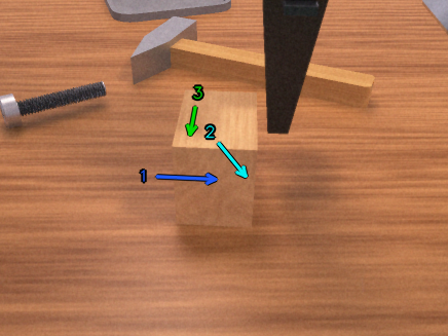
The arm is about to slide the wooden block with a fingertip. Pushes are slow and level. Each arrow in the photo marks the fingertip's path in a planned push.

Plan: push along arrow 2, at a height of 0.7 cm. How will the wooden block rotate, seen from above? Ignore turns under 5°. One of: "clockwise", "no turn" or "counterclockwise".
clockwise

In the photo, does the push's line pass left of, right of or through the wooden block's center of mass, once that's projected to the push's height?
Right of it
